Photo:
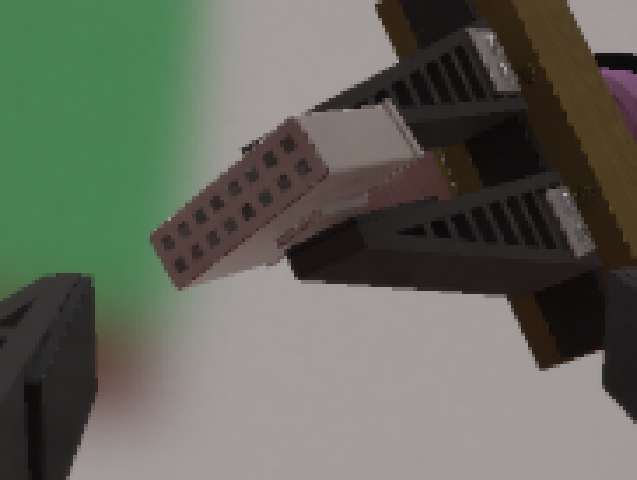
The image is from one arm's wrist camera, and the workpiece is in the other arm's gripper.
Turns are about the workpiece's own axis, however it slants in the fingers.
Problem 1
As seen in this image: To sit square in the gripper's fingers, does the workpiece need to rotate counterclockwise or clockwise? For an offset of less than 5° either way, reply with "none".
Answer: clockwise
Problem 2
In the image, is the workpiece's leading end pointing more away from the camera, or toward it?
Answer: toward
